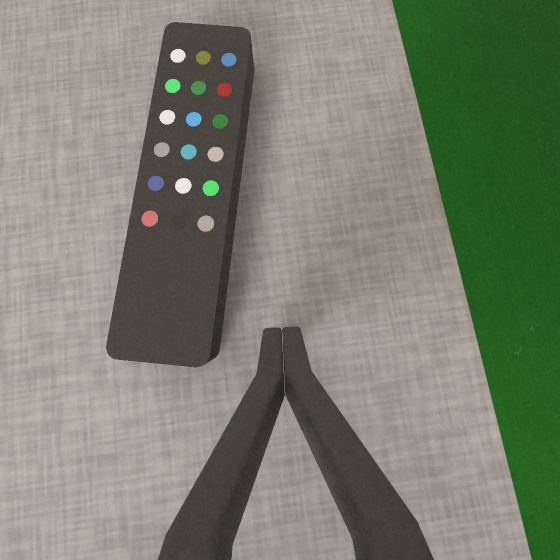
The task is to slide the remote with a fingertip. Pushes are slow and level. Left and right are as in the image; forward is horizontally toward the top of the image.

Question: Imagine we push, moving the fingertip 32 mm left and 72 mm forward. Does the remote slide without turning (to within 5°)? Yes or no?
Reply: Yes

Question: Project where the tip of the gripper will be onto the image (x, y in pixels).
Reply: (211, 180)

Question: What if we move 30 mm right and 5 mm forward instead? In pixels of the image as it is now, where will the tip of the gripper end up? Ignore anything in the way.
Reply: (354, 330)

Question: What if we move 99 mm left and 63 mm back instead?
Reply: (25, 509)
